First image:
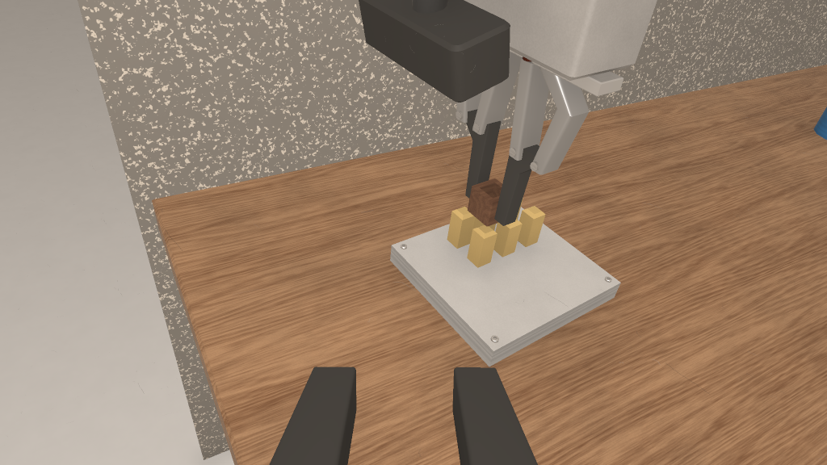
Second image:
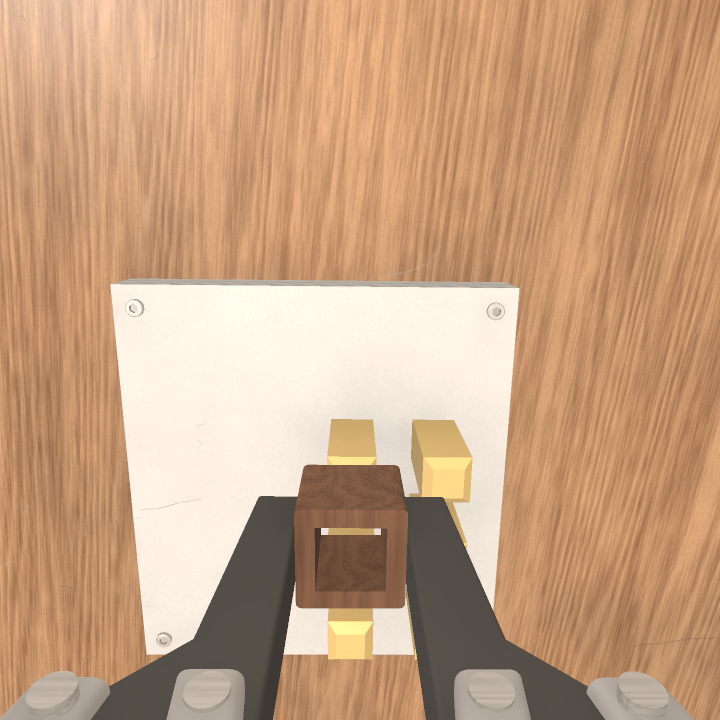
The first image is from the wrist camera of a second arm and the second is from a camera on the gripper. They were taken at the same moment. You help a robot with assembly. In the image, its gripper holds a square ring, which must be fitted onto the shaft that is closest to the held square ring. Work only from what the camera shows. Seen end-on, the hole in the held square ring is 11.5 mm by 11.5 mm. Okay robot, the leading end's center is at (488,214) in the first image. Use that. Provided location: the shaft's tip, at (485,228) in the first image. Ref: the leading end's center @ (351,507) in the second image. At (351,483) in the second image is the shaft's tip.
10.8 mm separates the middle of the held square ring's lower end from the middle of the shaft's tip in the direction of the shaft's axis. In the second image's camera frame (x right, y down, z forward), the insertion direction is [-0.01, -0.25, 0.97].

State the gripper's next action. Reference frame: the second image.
It's lined up and straight, so guide it straight on.
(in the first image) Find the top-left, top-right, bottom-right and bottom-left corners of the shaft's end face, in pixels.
(477,227), (486,224), (493,230), (485,233)
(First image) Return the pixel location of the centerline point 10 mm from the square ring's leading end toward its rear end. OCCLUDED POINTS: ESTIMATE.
(491,199)
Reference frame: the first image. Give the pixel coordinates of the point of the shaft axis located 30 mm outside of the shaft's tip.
(495,186)
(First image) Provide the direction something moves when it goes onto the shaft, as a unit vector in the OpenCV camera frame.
[-0.09, 0.78, 0.62]
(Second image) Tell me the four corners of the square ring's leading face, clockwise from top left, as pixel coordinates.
(303,463), (399,464), (397,549), (304,549)
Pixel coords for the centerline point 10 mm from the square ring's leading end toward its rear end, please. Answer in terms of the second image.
(351,537)
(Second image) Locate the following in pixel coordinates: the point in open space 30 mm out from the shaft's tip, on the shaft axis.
(350,572)
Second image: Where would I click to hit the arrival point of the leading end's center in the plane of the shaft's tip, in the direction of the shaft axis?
(351,481)
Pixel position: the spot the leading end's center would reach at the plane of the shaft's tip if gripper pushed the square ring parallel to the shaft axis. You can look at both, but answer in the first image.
(485,229)
